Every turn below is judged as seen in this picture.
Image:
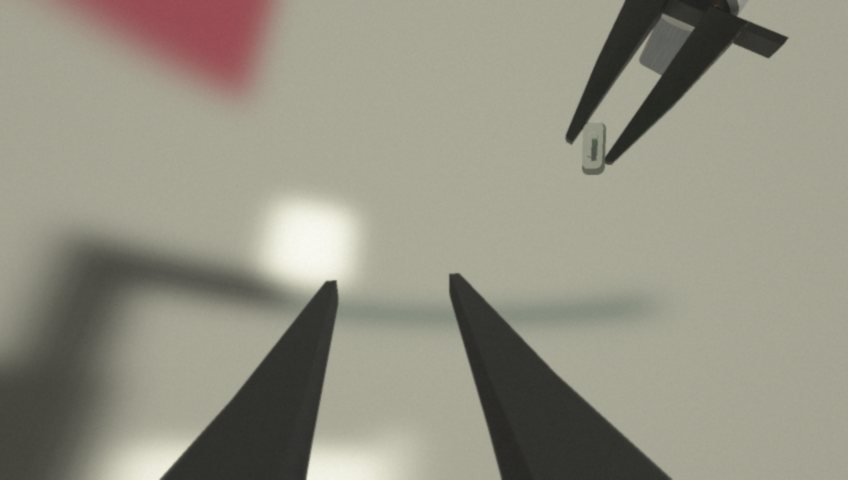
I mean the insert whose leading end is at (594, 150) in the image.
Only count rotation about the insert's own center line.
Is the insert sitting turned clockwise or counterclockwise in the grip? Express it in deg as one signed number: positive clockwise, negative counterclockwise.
-31.6
